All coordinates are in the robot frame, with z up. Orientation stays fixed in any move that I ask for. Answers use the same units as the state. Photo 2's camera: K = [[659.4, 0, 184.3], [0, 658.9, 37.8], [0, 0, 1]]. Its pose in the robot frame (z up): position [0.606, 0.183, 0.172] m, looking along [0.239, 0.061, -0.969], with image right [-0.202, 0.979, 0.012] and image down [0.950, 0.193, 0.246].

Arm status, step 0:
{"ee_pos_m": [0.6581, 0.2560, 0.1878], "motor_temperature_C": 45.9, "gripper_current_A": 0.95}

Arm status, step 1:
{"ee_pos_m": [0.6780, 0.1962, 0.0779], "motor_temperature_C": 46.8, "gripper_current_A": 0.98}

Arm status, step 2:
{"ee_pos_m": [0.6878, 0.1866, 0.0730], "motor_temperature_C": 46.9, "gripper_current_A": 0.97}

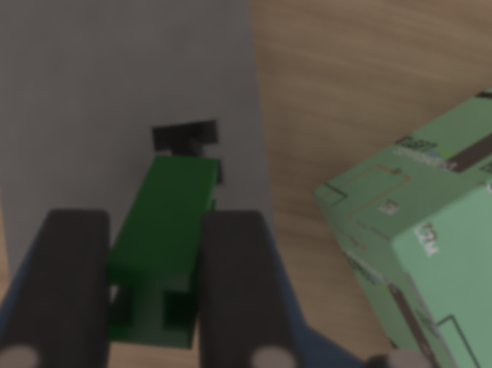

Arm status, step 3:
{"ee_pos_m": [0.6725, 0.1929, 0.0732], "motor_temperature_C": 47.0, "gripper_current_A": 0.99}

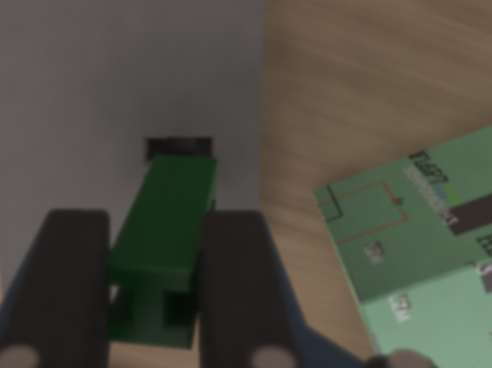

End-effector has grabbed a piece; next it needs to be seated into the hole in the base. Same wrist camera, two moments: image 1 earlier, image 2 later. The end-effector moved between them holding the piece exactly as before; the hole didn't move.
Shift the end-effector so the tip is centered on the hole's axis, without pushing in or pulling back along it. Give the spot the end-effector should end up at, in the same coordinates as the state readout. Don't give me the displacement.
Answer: [0.6730, 0.1915, 0.0732]
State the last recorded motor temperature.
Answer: 47.0 C
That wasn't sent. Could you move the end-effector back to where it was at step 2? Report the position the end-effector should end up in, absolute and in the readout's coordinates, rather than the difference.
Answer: [0.6878, 0.1866, 0.0730]
